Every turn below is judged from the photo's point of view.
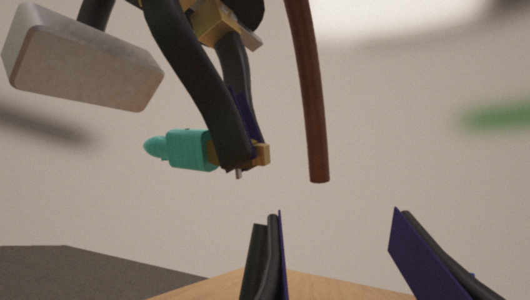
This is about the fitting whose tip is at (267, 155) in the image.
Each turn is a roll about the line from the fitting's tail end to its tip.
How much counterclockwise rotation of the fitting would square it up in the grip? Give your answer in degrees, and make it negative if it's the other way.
-17

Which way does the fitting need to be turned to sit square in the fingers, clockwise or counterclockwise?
clockwise
